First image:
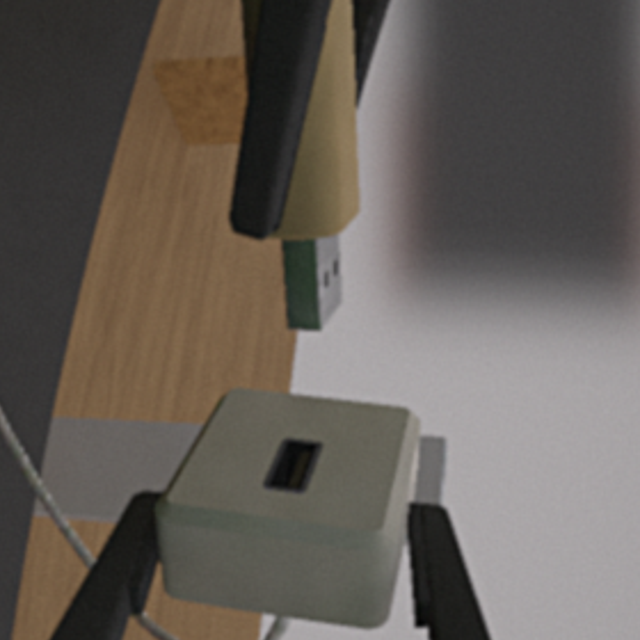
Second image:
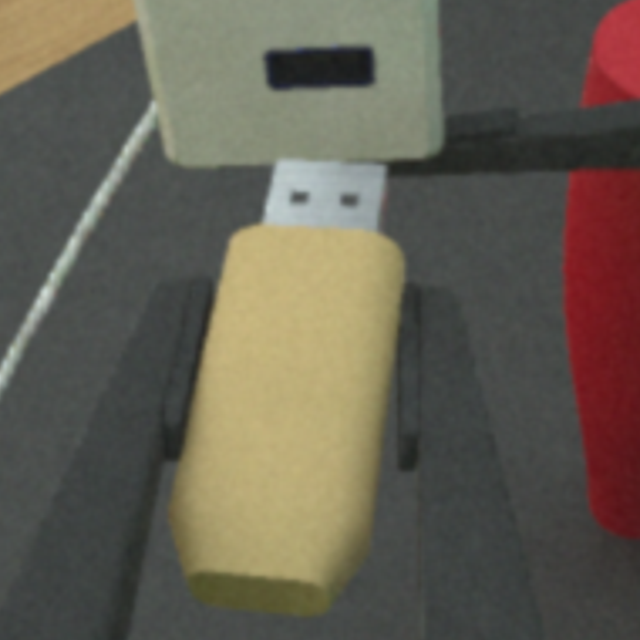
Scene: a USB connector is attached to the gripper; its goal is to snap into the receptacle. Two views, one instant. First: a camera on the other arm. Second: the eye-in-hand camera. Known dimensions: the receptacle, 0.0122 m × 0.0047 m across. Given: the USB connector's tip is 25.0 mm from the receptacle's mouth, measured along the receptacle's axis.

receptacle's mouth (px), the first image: (293, 464)
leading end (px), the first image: (315, 316)
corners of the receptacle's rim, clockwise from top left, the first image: (287, 440), (318, 444), (300, 490), (267, 485)
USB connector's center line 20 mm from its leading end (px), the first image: (307, 160)
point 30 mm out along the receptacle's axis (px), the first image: (295, 269)
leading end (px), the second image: (332, 175)
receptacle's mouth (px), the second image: (320, 68)
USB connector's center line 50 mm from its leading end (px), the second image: (258, 591)
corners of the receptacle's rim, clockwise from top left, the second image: (269, 54), (367, 50), (370, 81), (273, 85)
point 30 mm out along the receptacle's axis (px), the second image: (305, 230)
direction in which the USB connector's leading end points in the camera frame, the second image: [0.12, -0.75, 0.66]
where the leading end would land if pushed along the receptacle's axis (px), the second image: (341, 44)
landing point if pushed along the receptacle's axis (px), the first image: (312, 479)
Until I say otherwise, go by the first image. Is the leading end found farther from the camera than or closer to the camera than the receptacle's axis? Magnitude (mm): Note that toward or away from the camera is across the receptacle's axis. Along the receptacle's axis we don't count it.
closer, 3.6 mm
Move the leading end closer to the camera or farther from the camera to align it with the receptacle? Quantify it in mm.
farther, 3.6 mm
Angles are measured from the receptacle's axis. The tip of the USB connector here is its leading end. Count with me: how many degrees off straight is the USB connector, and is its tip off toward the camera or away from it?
6 degrees, toward the camera.
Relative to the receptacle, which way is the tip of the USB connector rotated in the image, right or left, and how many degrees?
Right, 4 degrees
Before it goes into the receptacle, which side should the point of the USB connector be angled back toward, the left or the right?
It should be angled back toward the left.
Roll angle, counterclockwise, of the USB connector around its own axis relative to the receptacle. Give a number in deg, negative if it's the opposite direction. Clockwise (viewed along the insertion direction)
-2
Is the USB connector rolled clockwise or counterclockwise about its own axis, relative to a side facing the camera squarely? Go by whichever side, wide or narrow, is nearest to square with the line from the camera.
clockwise
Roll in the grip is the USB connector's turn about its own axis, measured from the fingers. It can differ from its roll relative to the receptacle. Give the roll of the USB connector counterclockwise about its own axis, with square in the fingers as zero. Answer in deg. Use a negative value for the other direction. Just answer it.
4
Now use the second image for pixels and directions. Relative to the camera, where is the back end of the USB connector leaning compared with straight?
Away from the camera
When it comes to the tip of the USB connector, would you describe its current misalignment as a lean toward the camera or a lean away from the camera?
Toward
